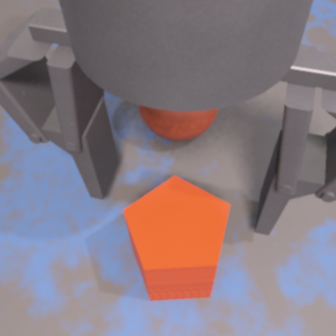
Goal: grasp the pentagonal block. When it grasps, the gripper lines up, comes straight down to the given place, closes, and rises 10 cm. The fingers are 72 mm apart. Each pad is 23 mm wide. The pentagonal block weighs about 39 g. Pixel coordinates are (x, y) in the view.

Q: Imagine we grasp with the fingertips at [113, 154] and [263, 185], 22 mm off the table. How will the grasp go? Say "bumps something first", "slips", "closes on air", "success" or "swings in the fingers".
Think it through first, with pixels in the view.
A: Way in: clear.
Between the pads: nothing. They close 3 mm to the side of it.
Answer: closes on air
